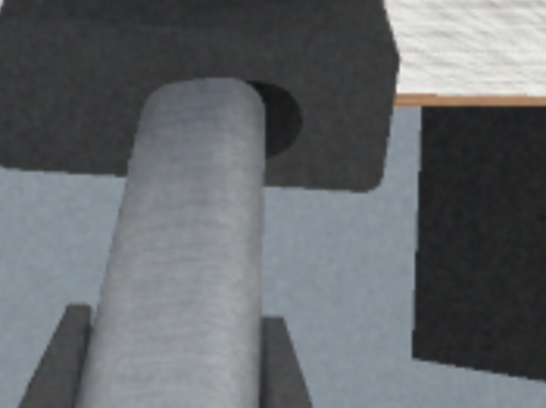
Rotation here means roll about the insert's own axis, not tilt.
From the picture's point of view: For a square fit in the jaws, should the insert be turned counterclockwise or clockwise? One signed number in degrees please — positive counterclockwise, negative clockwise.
-14
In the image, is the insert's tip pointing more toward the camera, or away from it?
Away
